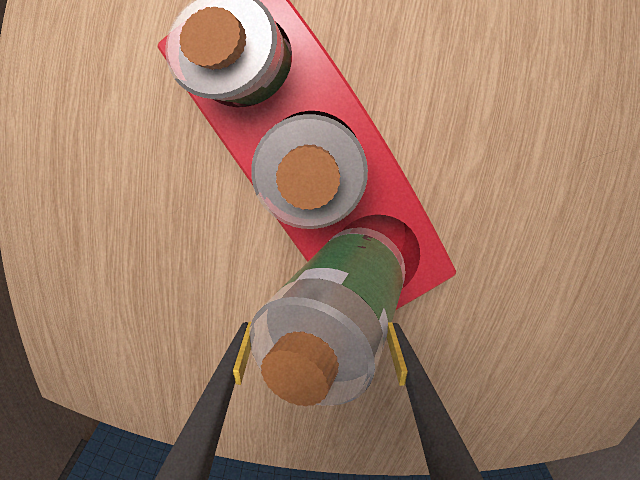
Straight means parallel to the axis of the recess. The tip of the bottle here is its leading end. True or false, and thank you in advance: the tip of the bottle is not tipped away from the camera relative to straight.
False
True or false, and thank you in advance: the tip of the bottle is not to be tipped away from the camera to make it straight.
True
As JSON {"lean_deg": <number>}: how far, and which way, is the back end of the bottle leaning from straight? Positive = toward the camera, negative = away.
{"lean_deg": 7}
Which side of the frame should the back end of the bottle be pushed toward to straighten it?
Right
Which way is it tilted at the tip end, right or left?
right
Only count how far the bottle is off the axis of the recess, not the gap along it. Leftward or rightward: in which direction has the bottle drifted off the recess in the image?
Leftward
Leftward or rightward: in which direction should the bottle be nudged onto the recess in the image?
Rightward
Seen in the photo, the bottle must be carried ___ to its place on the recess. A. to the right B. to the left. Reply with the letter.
A
